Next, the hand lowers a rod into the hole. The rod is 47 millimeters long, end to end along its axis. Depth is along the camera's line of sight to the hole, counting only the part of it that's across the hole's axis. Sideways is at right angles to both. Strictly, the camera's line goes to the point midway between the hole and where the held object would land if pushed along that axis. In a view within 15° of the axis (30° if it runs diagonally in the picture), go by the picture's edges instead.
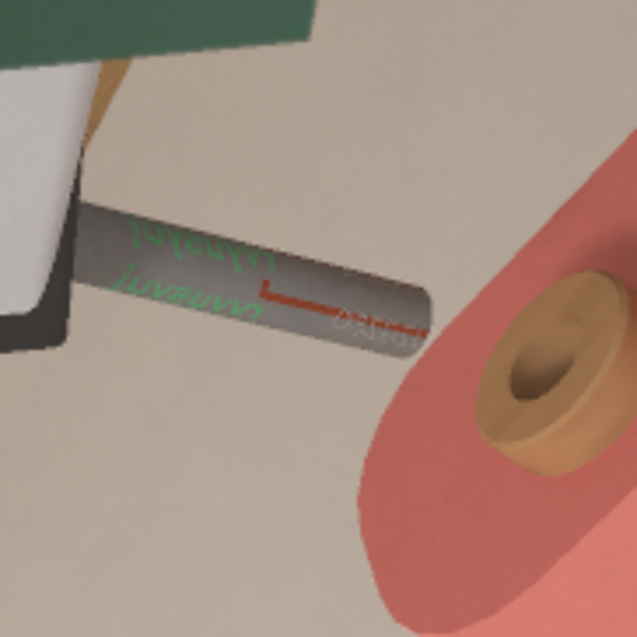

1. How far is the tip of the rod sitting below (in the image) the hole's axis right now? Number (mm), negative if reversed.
+3.2
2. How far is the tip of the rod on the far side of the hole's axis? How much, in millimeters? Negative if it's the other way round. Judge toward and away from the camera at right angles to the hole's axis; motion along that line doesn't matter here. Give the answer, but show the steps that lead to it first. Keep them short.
Tip at (409, 322), hole at (545, 357)
Gap along the axis ≈ 9.9 mm
Pushed straight in, it lands at (512, 392)
Its miss has a component of 6.0 px away from the camera
Scale that way ≈ 7.53 px/mm
Offset = 6.0 / 7.53 = 0.8 mm
Answer: +0.8
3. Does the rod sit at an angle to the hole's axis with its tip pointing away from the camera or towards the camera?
away
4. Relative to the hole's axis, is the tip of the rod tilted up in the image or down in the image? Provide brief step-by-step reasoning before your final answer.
Tip at (409, 322)
20 mm back along its center line: (163, 262)
If it were straight, that would be at (183, 168)
The difference has a component of 87.2 px down in the image
At about 15.99 px/mm, that's 87.2 / 15.99 = 5.5 mm
Its back end leans asin(5.5 / 20) = 16° that way, so its tip points up in the image
Answer: up
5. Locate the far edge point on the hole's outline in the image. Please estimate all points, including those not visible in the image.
(524, 343)
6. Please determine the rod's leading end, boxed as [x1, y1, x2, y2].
[386, 286, 433, 358]
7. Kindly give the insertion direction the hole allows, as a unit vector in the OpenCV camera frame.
[0.80, 0.42, 0.42]
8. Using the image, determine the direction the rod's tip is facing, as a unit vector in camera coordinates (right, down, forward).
[0.87, 0.10, 0.48]
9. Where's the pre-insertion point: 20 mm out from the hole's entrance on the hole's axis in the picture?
(330, 207)
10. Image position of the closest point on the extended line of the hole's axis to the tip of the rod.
(442, 285)
